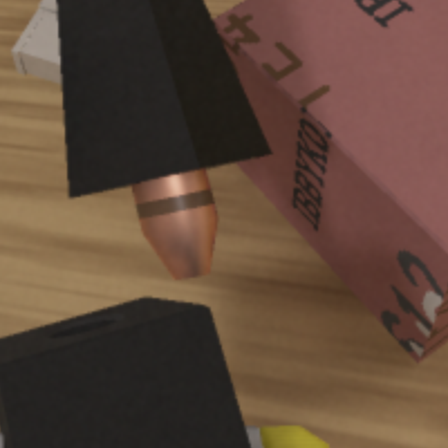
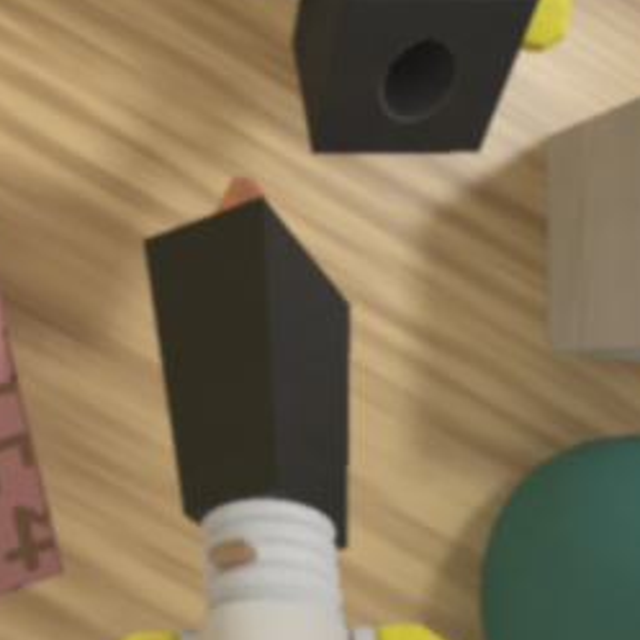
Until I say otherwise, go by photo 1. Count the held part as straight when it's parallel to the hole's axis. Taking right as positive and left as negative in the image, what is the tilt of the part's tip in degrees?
-3°

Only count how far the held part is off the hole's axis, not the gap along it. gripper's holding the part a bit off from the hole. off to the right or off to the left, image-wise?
to the right

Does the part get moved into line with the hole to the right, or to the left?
left

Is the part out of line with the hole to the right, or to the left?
right

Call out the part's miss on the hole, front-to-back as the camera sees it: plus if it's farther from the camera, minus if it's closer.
+24.3 mm

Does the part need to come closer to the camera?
Yes.
